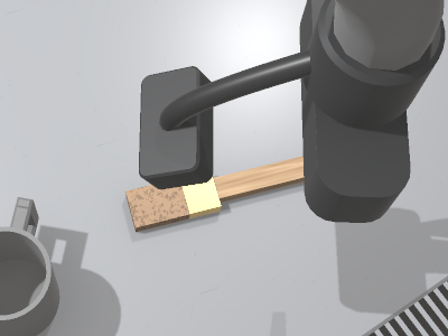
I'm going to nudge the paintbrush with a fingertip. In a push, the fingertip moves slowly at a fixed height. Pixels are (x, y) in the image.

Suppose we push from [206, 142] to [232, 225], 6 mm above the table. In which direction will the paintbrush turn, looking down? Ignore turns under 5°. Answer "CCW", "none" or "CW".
CW
